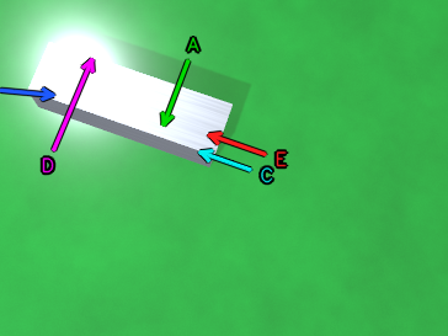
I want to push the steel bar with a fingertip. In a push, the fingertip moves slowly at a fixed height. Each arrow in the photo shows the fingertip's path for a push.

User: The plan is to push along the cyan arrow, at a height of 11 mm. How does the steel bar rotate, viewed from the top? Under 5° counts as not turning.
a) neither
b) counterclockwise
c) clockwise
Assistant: a
